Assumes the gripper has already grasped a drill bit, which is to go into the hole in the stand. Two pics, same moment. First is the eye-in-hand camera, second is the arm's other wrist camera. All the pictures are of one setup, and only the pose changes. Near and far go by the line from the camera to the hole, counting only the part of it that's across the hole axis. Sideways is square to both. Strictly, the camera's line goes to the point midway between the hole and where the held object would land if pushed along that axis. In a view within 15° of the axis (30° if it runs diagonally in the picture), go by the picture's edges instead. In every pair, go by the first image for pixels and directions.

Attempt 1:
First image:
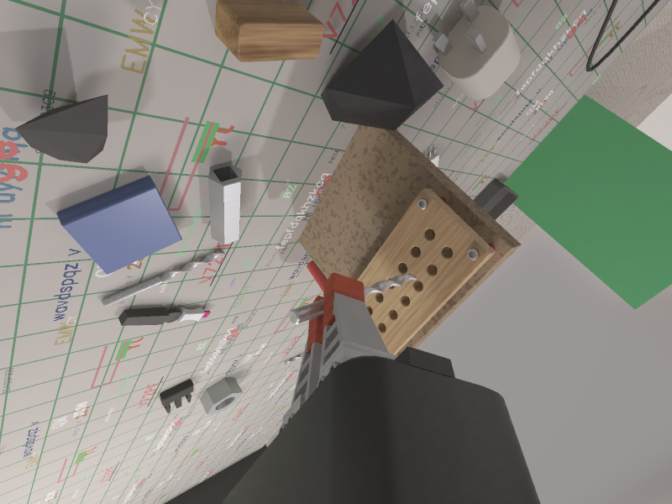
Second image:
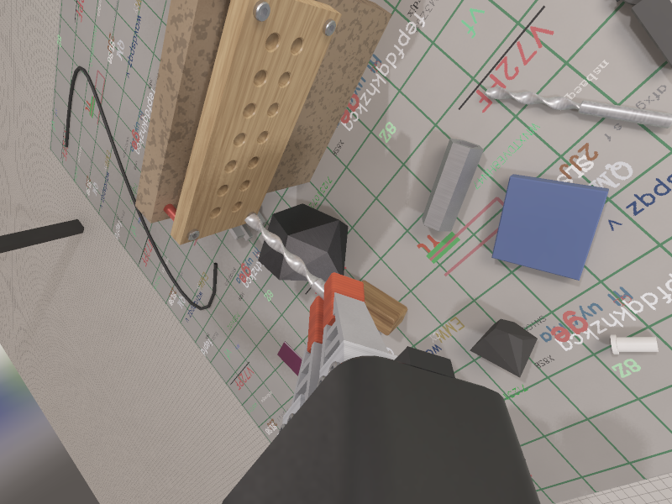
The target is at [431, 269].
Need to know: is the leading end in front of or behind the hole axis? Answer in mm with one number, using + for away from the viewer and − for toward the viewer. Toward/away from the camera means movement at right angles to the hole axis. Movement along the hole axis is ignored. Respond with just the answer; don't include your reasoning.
0.0
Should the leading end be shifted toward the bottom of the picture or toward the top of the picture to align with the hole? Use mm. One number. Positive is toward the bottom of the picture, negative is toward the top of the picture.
0.0
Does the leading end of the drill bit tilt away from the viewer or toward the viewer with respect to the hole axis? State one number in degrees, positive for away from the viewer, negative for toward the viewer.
0
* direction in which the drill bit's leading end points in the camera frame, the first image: [0.70, -0.15, 0.70]
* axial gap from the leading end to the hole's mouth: 18.9 mm

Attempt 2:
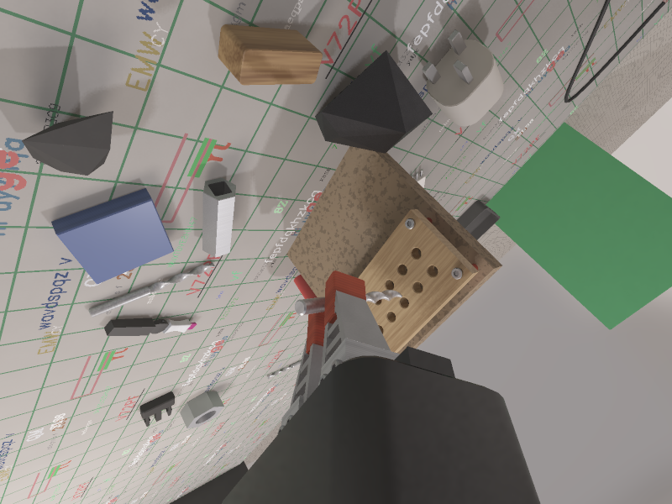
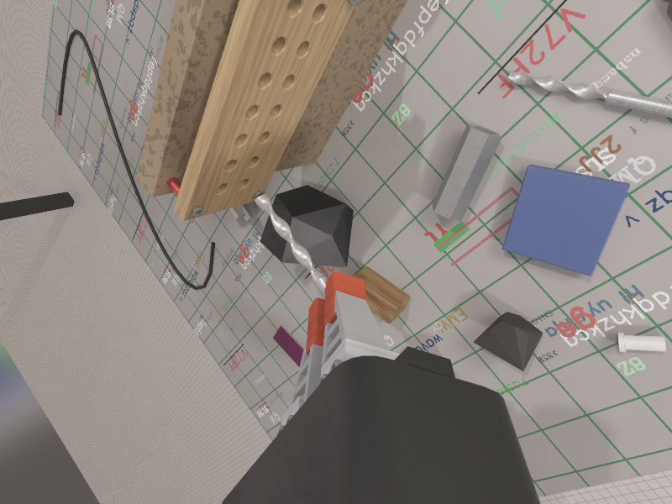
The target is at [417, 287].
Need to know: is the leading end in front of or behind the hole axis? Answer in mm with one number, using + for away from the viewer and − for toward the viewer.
-0.1
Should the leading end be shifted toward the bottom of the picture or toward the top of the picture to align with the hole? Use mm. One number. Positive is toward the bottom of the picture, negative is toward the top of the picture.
-0.2
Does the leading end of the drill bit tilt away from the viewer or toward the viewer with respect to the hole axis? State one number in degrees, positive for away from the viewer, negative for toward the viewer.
9
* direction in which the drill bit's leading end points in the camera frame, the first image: [0.59, 0.03, 0.81]
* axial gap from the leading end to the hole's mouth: 20.2 mm

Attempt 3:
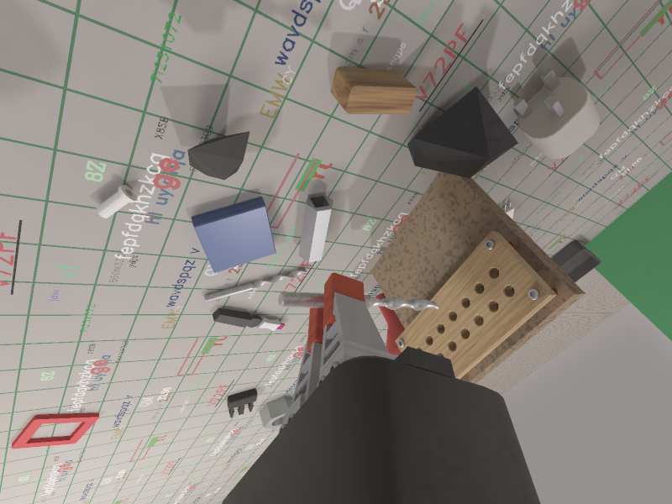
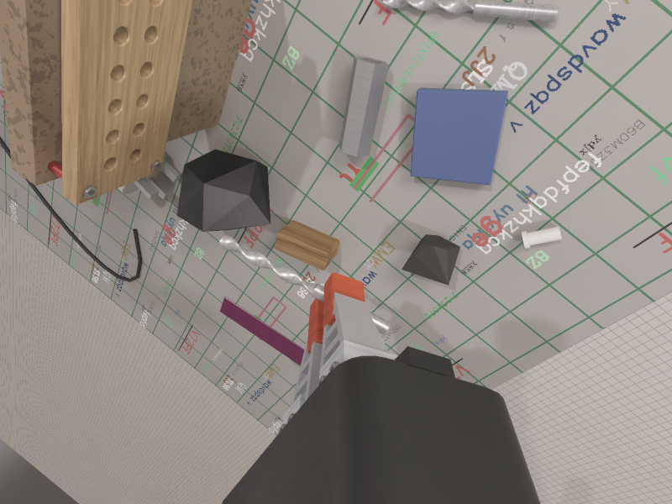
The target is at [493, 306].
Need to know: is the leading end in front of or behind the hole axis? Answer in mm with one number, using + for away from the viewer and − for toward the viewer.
-9.5
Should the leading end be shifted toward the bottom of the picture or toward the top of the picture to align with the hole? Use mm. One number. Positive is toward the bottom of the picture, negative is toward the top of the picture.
3.2
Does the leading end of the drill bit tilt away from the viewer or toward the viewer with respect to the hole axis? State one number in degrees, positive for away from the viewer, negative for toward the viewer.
-6
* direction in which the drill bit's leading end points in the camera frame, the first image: [0.88, 0.09, 0.47]
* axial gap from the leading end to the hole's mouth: 60.3 mm

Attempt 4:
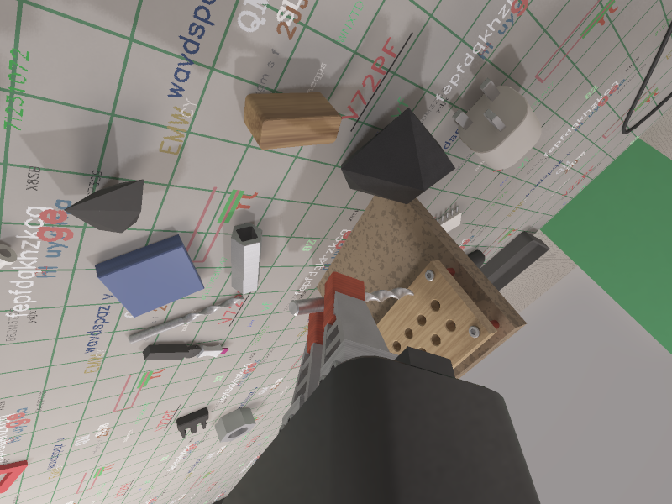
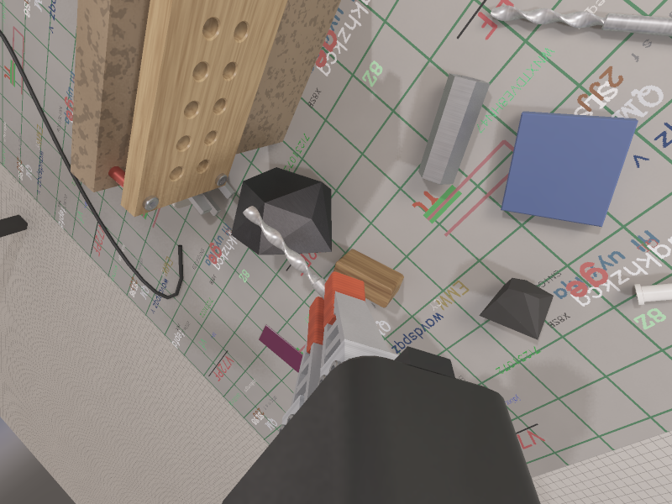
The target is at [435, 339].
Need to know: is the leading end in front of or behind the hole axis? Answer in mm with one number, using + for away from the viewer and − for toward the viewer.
-11.1
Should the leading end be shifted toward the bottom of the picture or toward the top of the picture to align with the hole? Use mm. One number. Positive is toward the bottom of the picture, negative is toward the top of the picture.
27.3
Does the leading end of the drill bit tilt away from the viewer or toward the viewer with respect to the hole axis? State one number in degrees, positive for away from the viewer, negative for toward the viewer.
7
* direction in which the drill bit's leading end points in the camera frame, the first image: [0.69, 0.00, 0.72]
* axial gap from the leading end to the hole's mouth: 22.4 mm

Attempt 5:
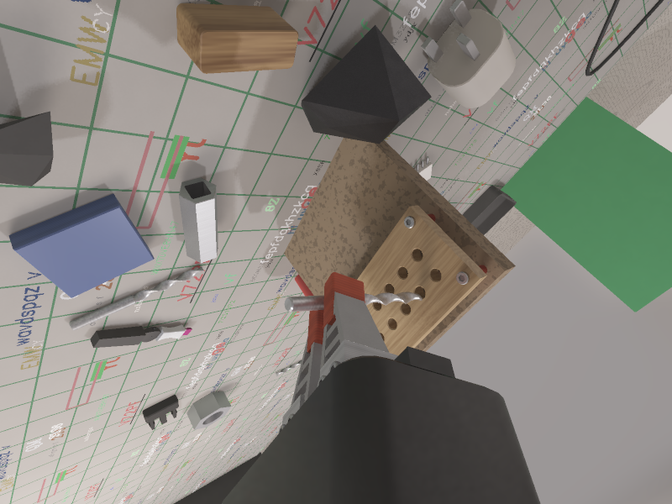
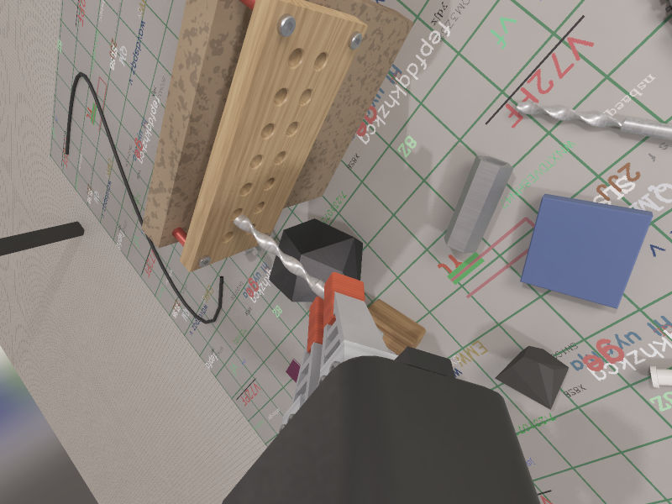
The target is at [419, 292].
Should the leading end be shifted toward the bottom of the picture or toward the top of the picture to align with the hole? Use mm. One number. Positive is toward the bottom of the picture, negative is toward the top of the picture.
-1.7
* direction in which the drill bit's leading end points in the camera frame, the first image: [0.76, 0.04, 0.65]
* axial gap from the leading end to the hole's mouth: 2.5 mm

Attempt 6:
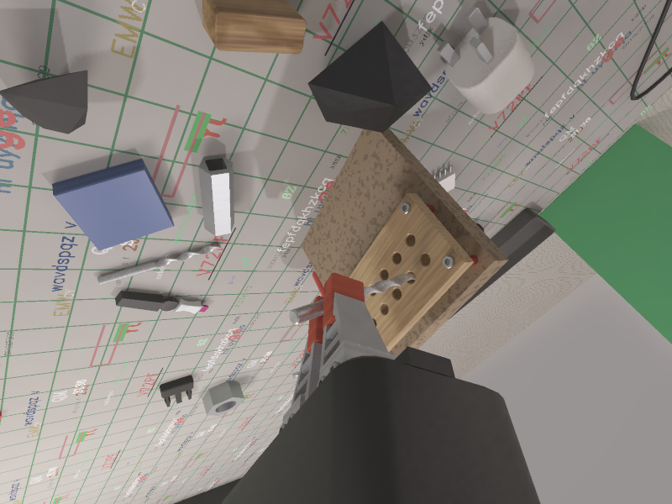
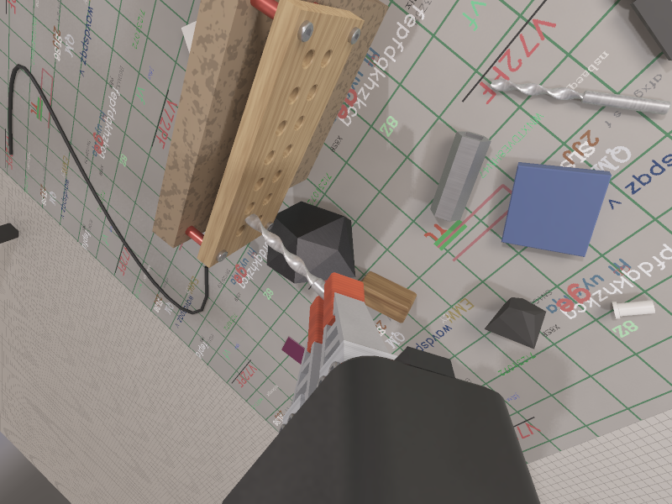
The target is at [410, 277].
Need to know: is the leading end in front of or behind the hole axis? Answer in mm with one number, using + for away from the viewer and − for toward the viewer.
-3.1
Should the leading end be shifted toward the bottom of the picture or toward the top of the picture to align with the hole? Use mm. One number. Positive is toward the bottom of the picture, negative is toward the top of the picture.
0.4
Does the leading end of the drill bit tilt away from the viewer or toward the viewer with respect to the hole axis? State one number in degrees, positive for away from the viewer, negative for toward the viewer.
6
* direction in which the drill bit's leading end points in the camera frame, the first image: [0.70, -0.15, 0.70]
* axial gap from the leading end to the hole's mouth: 2.2 mm
